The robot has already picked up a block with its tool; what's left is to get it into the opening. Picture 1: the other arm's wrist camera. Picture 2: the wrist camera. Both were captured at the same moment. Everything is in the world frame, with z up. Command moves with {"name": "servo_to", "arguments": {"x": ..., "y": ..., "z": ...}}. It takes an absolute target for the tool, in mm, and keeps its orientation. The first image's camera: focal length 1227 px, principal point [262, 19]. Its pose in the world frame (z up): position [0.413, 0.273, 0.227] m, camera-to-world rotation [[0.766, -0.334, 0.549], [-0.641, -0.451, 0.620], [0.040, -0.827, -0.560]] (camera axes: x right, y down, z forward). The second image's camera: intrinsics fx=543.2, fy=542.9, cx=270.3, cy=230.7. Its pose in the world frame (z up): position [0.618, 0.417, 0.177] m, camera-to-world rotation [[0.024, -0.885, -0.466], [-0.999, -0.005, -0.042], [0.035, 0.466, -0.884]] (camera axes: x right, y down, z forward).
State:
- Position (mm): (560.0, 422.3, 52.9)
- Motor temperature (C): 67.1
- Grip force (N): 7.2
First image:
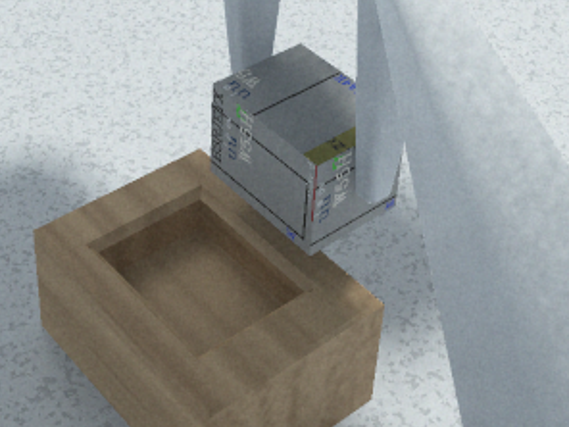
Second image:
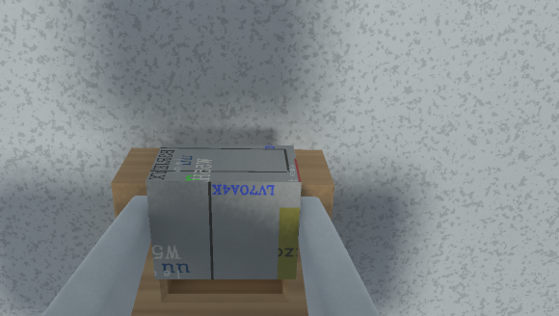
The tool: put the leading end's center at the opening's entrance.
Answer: {"name": "servo_to", "arguments": {"x": 532.7, "y": 424.1, "z": 44.0}}
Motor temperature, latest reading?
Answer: 67.1 C
